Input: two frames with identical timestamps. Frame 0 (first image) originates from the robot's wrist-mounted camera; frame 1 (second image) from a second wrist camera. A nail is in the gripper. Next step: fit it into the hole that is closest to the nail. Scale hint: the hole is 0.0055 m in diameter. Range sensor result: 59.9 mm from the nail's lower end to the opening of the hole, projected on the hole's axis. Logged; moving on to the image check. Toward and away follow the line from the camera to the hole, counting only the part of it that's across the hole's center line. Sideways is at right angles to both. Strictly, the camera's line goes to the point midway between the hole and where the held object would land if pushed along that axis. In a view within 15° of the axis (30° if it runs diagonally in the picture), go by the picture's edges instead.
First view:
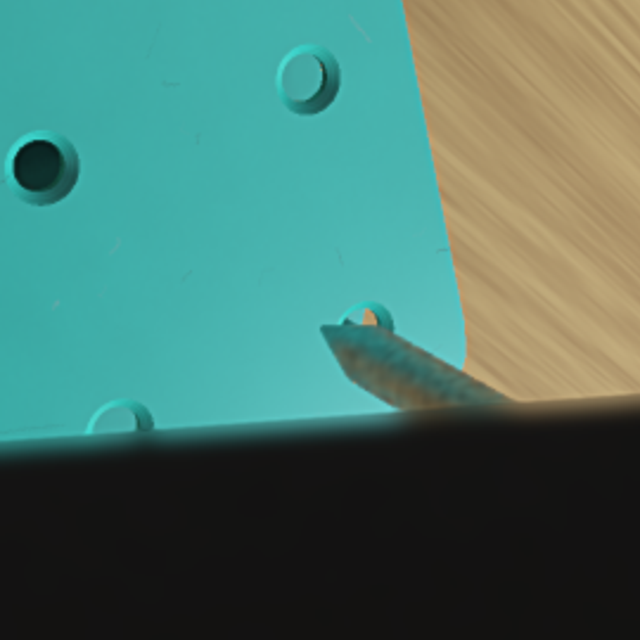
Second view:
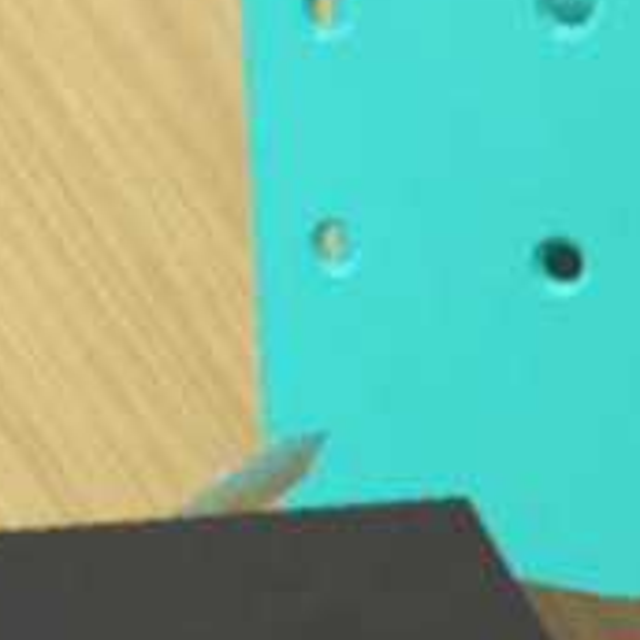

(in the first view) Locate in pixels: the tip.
(323, 329)
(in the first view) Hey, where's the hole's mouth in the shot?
(42, 168)
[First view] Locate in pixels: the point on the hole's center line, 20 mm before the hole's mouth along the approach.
(122, 214)
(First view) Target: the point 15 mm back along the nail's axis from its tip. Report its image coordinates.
(417, 383)
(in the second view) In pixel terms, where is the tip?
(323, 434)
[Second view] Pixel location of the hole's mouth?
(559, 266)
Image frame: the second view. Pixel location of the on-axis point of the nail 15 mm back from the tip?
(246, 489)
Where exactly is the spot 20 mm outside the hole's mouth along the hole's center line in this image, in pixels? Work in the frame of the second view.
(492, 314)
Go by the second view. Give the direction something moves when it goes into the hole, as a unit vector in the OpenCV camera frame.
[0.62, -0.42, 0.67]
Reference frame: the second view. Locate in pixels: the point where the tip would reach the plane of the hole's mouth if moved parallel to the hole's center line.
(558, 265)
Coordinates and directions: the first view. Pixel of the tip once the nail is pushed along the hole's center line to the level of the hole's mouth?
(44, 167)
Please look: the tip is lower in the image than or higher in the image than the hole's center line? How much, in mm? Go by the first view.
0 mm
